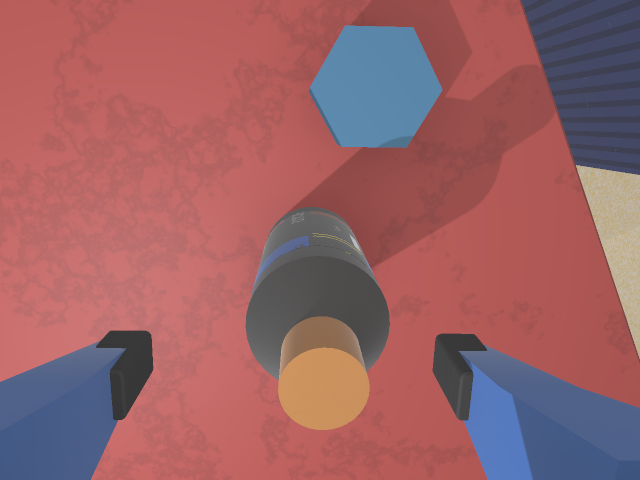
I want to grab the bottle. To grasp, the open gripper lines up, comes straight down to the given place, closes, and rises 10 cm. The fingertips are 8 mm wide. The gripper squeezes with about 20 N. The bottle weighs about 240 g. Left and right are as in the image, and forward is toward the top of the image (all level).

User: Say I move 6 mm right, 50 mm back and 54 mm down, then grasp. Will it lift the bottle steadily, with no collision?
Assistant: No

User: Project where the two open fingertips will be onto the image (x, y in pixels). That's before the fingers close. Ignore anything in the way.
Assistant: (225, 411) and (401, 411)

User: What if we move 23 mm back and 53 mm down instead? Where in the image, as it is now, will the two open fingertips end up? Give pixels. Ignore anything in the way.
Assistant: (204, 342) and (388, 344)

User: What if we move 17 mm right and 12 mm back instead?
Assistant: (231, 398) and (501, 399)
